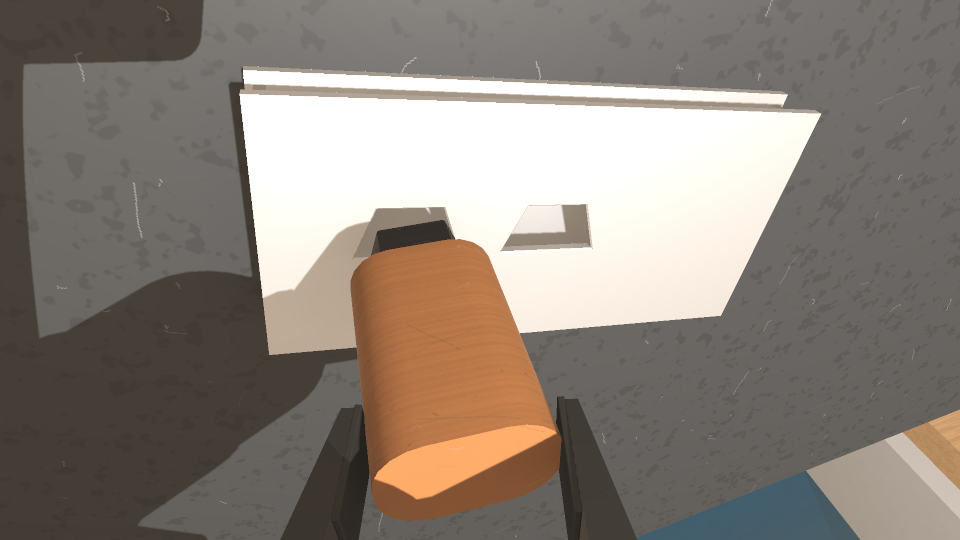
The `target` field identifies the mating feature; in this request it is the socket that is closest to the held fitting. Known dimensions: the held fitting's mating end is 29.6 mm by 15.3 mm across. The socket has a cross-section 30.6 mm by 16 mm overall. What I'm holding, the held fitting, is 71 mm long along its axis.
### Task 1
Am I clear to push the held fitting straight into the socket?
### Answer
Not yet. Turn the held fitting 10° clockwise, as seen from its back end. Then guide it straight in.

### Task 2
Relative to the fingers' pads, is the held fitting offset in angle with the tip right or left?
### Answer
Left
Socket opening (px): [409, 233]
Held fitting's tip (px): [413, 246]
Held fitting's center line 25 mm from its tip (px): [428, 307]
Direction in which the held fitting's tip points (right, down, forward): [-0.24, -0.63, 0.74]
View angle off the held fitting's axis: 37°
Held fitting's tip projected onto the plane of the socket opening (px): [409, 232]
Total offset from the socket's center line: 0.3 mm
